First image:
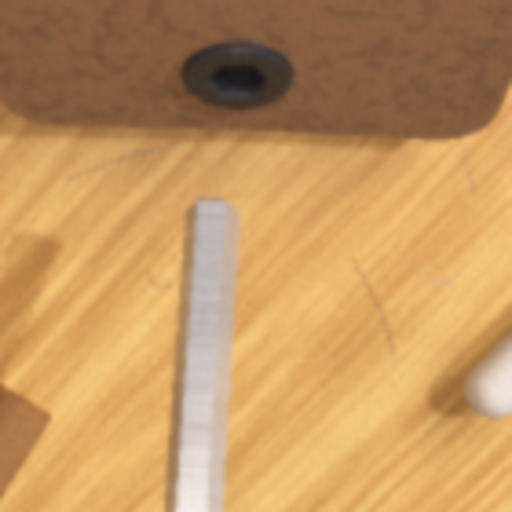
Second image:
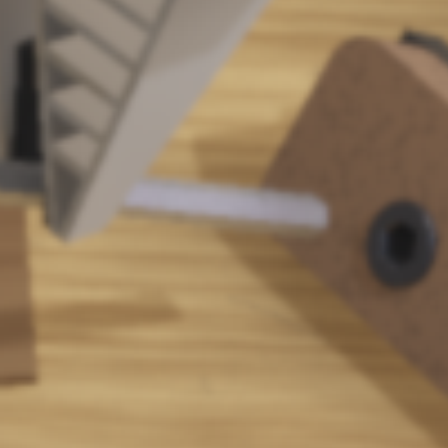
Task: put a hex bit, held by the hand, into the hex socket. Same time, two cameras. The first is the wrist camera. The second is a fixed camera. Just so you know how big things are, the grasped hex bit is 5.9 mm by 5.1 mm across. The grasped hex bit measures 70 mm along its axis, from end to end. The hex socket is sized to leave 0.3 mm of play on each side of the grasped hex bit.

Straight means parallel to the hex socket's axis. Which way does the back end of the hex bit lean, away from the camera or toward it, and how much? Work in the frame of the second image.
Away from the camera, 3.6 degrees.

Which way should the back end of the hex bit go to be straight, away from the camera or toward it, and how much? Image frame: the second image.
Toward the camera, 3.6 degrees.

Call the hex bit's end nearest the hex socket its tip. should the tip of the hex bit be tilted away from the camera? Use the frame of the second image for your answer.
yes

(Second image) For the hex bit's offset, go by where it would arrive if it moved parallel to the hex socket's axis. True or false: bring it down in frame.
True

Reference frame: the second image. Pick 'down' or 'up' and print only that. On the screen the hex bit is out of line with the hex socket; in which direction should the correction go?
down

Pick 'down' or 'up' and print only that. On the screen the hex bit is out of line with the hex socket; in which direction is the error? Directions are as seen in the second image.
up

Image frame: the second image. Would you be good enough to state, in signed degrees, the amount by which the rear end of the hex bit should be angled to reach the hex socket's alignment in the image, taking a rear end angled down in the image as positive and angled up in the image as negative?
-1.9°

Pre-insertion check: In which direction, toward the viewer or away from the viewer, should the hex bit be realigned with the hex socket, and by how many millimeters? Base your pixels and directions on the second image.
Toward the viewer, 1.7 mm

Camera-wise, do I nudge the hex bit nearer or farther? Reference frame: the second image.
nearer
